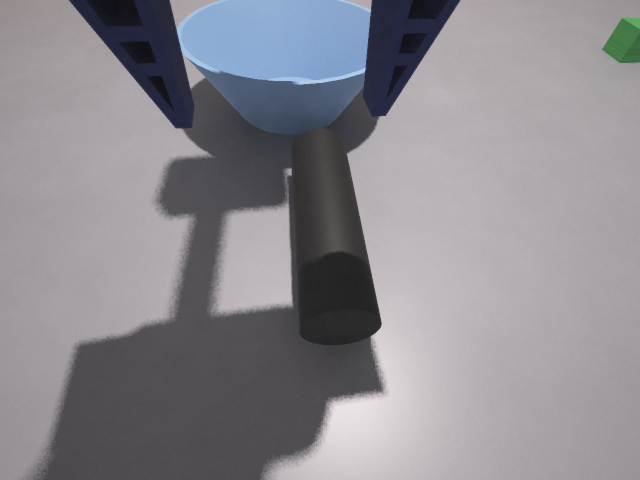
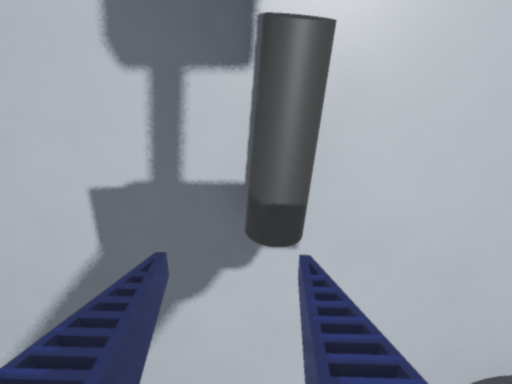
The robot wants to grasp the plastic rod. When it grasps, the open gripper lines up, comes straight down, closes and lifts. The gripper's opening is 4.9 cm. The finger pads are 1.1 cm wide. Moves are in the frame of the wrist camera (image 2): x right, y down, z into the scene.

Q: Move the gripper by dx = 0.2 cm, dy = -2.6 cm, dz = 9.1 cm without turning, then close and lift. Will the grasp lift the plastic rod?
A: No
